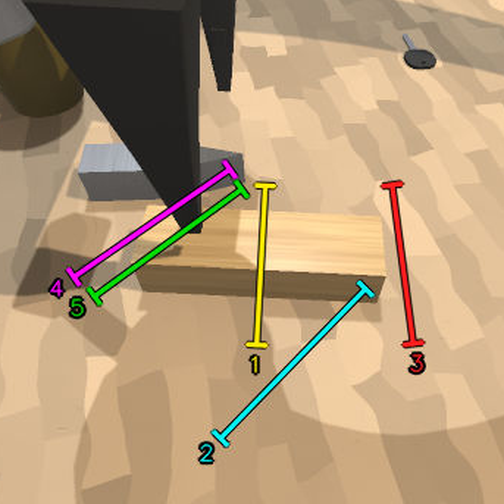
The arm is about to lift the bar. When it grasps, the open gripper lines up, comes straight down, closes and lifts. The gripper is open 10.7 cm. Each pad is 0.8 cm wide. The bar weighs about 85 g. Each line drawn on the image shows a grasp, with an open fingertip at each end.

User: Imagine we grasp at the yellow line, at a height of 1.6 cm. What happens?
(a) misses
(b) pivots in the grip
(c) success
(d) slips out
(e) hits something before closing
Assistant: c
